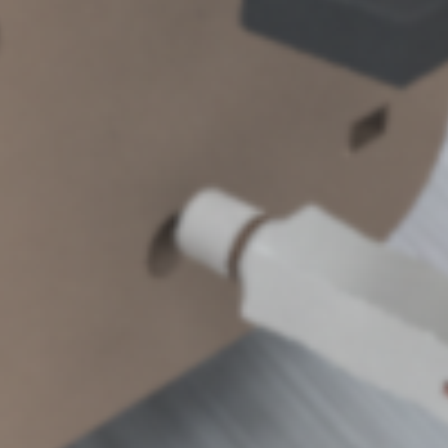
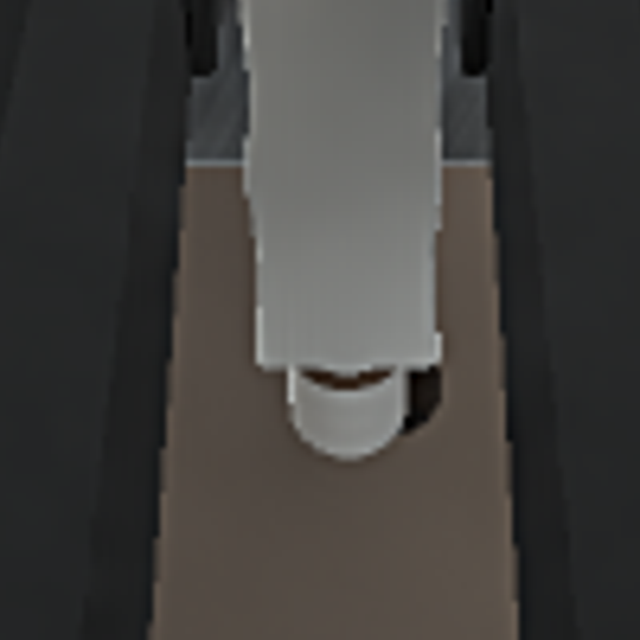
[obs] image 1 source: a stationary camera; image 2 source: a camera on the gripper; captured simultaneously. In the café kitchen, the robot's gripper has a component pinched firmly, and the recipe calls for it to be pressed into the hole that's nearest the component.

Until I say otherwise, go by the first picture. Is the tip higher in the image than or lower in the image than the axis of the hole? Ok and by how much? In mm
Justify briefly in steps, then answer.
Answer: Tip at [198, 220], hole at [170, 245]
Gap along the axis ≈ 1.5 mm
Pushed straight in, it lands at [186, 214]
Its miss has a component of 35.0 px up in the image
Scale that way ≈ 10.47 px/mm
Offset = 35.0 / 10.47 = 3.3 mm
So: Higher, 3.3 mm
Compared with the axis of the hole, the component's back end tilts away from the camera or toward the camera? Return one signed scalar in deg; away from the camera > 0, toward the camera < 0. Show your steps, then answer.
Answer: Tip at [198, 220]
20 mm back along its center line: [365, 306]
If it were straight, that would be at [364, 306]
The difference has a component of 0.6 px away from the camera
At about 4.93 px/mm, that's 0.6 / 4.93 = 0.1 mm
Its back end leans asin(0.1 / 20) = 0° that way
So: 0
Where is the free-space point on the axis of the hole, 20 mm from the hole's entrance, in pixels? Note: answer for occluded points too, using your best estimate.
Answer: [334, 331]
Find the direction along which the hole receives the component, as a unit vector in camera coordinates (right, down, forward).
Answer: [-0.74, -0.44, 0.51]
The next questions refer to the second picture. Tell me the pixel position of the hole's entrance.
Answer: [384, 385]
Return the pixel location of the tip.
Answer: [348, 407]
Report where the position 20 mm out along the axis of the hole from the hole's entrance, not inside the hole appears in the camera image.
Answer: [387, 152]
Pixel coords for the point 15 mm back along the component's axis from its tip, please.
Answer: [346, 234]
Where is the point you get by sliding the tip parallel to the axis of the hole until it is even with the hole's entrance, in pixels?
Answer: [348, 423]
